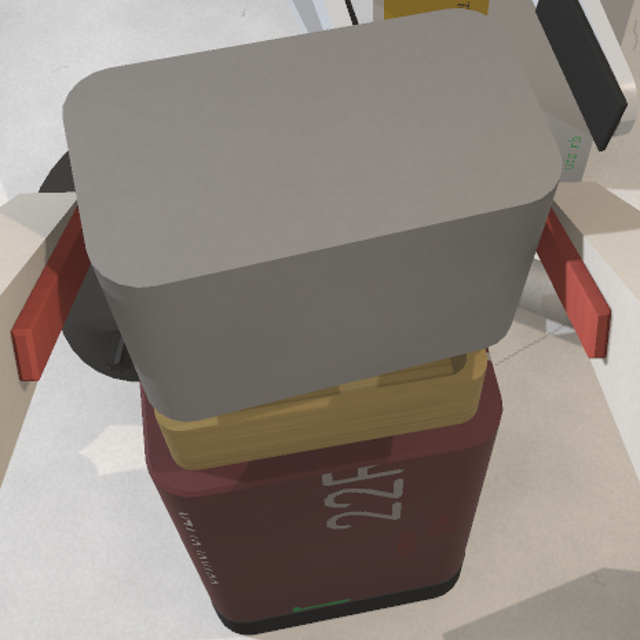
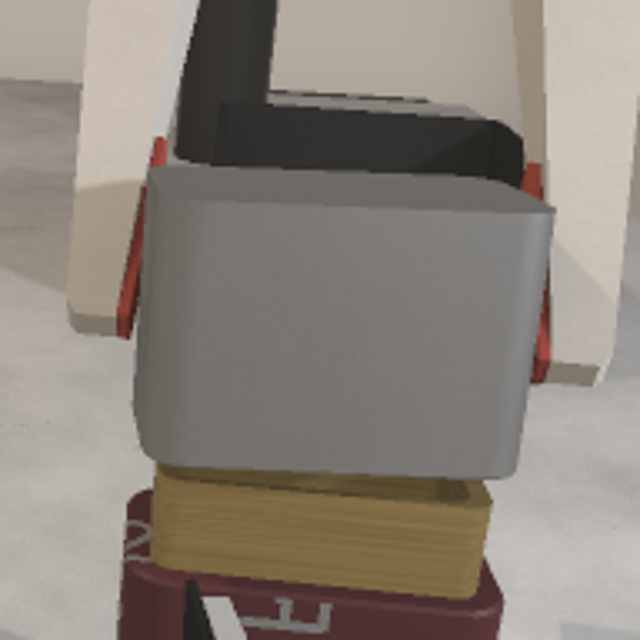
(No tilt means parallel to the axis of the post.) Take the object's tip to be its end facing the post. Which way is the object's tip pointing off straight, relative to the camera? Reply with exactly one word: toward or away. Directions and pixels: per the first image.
away
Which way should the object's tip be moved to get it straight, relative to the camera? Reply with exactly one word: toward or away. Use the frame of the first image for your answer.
toward
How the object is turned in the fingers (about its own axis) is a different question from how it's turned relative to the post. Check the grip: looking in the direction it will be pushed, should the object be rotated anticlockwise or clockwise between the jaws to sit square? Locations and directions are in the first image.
It should be rotated clockwise between the jaws.
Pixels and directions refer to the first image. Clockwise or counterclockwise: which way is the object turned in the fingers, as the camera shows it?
counterclockwise
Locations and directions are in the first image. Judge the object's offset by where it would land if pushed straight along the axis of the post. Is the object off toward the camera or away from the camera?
away from the camera
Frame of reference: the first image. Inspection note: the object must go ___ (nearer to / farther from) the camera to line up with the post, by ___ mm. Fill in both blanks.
Nearer to, 3.0 mm
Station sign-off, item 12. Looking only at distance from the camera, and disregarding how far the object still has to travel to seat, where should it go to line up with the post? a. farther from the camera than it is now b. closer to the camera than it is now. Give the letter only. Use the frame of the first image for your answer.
b
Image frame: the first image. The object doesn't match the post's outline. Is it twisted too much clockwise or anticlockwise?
anticlockwise
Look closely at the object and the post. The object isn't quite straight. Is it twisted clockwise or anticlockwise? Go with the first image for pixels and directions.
anticlockwise
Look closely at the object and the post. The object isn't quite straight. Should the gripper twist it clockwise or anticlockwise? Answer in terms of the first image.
clockwise
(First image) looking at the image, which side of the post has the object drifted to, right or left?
right
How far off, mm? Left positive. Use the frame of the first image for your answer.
-1.0 mm
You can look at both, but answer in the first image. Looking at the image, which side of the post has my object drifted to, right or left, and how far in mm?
Right, 1.0 mm
